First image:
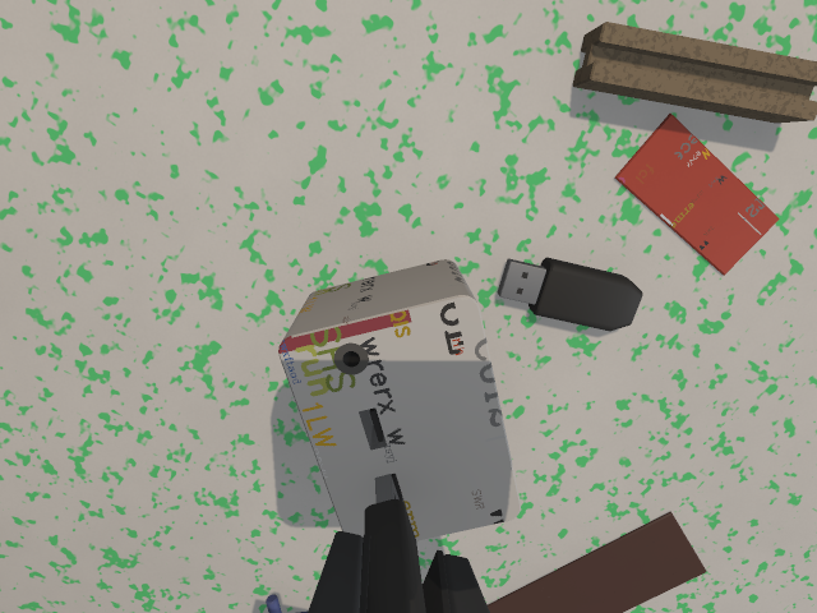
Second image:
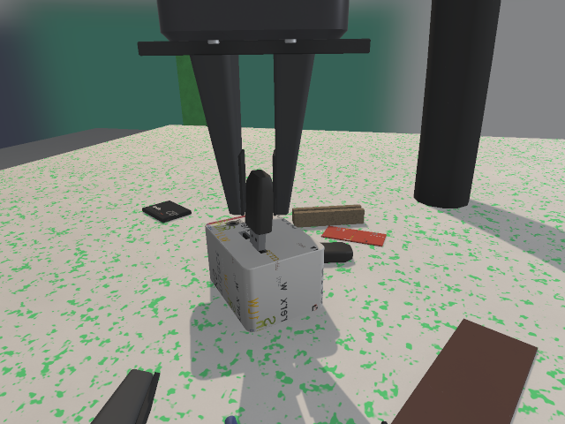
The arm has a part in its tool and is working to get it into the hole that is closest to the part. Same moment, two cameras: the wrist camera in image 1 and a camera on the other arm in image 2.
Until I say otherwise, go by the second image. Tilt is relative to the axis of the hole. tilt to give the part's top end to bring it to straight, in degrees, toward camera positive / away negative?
-4°

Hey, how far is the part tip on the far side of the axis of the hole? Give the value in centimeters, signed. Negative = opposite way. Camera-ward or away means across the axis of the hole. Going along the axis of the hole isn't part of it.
0.12

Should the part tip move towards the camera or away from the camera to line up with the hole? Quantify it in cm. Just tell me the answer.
towards, 0.12 cm

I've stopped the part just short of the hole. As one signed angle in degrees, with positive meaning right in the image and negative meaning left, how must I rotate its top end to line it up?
-5°

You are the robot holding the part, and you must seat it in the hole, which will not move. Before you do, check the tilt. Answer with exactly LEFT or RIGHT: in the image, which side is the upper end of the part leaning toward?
RIGHT

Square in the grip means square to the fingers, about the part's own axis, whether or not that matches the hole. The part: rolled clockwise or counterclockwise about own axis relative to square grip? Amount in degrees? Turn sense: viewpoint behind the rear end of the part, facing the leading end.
counterclockwise, 31 degrees

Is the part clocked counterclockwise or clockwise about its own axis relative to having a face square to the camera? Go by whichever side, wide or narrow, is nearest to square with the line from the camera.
counterclockwise
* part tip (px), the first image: [388, 491]
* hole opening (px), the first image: [392, 492]
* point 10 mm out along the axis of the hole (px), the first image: [392, 518]
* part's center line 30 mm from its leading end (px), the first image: [396, 592]
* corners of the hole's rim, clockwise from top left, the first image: [379, 476], [395, 473], [406, 508], [390, 511]
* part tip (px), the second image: [257, 245]
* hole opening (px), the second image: [259, 248]
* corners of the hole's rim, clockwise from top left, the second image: [251, 245], [259, 243], [268, 251], [260, 253]
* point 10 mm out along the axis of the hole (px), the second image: [259, 232]
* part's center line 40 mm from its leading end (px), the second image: [260, 180]
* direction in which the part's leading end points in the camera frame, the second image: [-0.07, 0.91, 0.42]
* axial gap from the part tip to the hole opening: 0.13 cm
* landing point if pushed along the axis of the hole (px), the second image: [257, 247]
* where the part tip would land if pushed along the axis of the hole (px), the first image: [388, 488]
